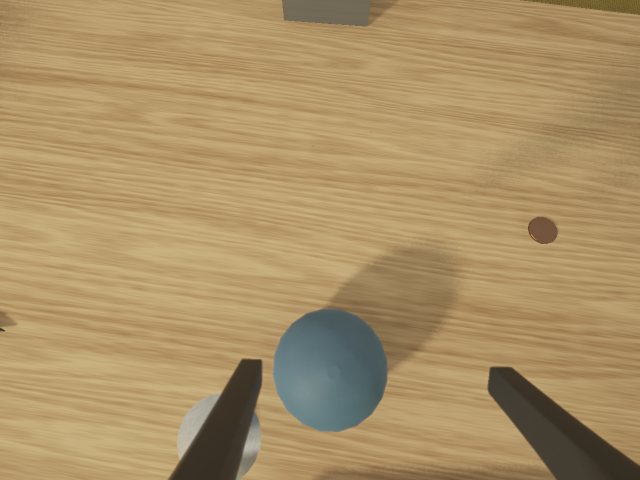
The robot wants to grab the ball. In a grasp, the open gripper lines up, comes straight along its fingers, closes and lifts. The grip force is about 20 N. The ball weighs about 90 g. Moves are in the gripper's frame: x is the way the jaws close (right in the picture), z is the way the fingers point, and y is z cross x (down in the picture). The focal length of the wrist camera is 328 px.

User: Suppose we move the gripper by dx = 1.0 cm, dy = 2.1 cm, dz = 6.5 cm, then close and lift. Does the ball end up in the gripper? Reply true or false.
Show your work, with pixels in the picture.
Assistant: Open fingertips: (301, 342) and (443, 347)
Their height above the table: 4.8 cm
Way in: a finger hits the ball at (298, 363).
Answer: false
